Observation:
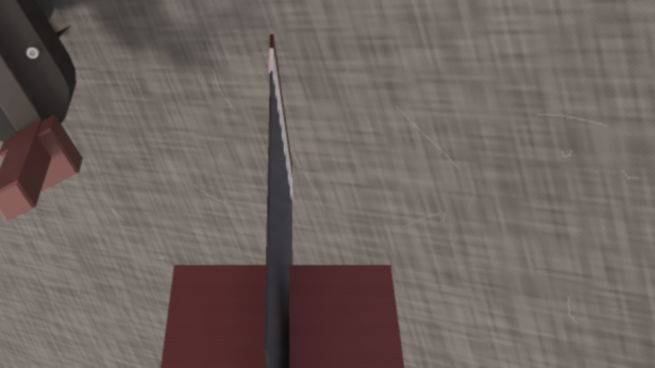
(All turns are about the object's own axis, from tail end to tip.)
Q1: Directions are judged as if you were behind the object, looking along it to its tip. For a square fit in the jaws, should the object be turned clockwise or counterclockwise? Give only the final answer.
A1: clockwise
